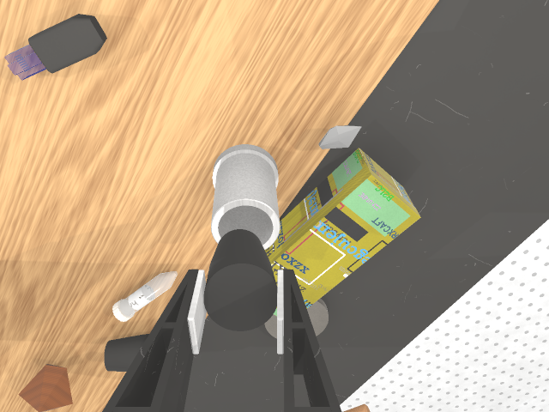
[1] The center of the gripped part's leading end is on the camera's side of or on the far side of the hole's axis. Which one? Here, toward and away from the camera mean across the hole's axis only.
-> far side

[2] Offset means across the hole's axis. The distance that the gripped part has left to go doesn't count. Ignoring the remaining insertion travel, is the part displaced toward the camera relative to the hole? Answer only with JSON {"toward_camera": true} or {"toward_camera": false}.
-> {"toward_camera": false}

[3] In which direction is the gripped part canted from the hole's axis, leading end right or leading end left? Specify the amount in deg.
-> 1° left

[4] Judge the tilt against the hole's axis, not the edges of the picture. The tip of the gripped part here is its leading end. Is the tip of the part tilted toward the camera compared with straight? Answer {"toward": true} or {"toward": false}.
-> {"toward": false}
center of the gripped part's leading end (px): (239, 250)
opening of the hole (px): (245, 228)
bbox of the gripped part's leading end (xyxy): [216, 229, 262, 271]
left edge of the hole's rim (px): (218, 228)
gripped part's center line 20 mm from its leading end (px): (240, 269)
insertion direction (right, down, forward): [-0.06, -0.55, 0.83]
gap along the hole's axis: 13.1 mm
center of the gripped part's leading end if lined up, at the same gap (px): (245, 246)
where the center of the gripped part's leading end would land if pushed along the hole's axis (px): (240, 232)
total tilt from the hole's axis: 17°
